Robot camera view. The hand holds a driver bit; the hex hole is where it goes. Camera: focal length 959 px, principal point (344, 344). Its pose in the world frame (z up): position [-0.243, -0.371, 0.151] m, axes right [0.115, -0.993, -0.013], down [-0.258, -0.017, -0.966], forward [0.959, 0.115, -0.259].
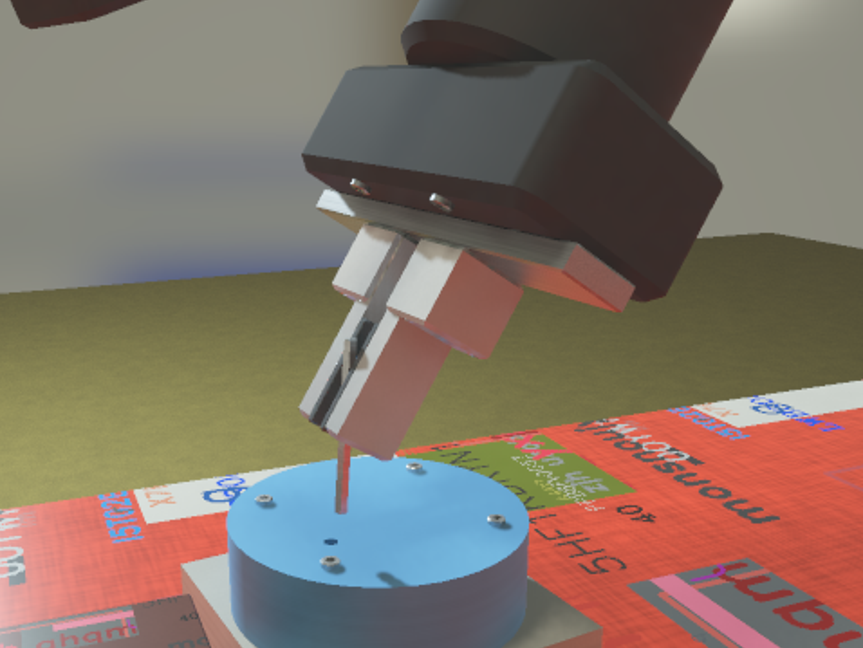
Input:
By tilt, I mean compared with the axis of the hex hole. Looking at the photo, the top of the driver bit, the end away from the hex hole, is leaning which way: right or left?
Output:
right
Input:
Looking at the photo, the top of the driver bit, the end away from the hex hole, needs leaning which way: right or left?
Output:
left
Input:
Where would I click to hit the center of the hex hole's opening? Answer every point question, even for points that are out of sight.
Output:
(331, 541)
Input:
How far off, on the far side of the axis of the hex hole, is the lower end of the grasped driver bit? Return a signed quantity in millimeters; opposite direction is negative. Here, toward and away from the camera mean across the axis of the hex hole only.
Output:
-2.0
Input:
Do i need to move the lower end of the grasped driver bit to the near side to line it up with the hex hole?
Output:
No
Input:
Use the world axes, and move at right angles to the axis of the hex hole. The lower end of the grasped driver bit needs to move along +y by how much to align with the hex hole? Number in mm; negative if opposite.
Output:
2.6
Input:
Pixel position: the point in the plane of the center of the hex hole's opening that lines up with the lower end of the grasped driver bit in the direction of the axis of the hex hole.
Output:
(341, 545)
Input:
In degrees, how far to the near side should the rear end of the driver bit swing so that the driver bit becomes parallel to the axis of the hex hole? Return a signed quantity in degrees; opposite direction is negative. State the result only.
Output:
6
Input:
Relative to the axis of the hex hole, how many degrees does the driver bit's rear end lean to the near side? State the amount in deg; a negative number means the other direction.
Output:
-6
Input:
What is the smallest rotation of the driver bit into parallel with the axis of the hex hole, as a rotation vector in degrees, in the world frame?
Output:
[-3, -6, 0]
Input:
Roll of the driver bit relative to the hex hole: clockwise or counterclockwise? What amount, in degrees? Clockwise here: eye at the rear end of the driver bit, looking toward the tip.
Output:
Unclear from this view: somewhere between 24° clockwise and 34° counterclockwise. I'd look again from closer, or from another side.
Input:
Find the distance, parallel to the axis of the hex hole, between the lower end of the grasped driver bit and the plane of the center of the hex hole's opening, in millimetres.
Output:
8.3 mm
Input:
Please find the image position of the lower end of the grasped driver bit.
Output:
(340, 512)
